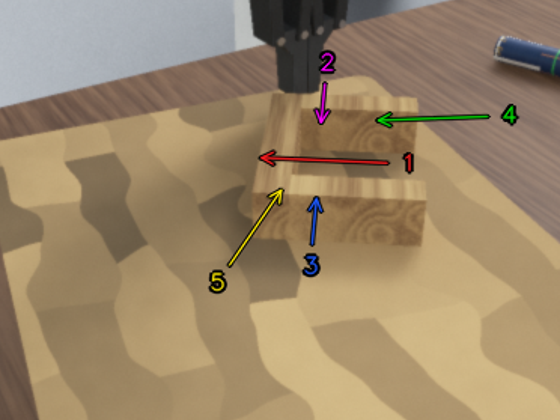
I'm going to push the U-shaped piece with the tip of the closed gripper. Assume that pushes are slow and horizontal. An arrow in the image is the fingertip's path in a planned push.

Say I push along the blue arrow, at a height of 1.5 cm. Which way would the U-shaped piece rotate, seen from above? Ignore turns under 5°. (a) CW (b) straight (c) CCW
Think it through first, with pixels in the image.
The push goes from (312, 244) to (316, 198).
In the image, it goes mostly up.
The center of mass is at (322, 162).
The push's line passes through the center of mass.
Pushing up, through the center of mass, slides it with almost no turn.
Answer: b
